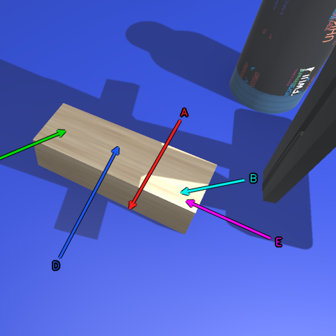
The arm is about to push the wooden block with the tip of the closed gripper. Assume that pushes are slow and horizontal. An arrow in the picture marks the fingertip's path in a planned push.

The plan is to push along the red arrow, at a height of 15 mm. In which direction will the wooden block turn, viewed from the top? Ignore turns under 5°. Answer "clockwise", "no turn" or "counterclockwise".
clockwise

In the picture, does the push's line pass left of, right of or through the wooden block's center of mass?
Right of it

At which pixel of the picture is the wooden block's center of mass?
(120, 164)

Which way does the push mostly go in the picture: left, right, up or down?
down
